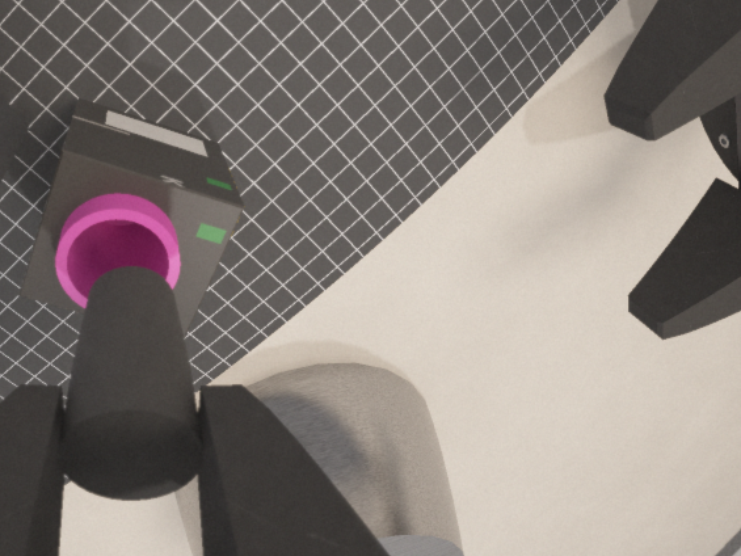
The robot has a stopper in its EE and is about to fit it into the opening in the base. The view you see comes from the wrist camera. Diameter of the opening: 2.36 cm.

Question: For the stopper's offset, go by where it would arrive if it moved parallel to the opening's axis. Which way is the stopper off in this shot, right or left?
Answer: It's off to the right.
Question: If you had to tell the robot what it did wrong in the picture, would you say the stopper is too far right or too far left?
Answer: I'd say it's too far right.
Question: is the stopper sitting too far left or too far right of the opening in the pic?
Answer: too far right
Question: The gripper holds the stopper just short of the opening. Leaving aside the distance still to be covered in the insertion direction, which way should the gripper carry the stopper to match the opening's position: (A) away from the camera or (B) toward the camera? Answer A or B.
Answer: B
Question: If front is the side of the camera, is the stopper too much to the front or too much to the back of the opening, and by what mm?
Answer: Too much to the back, 5.5 mm.
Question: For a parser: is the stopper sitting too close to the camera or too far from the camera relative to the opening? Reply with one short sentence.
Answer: It is too far from the camera.
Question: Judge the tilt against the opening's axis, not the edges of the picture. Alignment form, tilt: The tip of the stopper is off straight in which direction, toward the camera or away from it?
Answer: The tip is off straight by 3° toward the camera.
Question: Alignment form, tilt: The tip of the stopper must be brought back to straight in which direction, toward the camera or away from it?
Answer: The tip must be brought back 3° away from the camera.
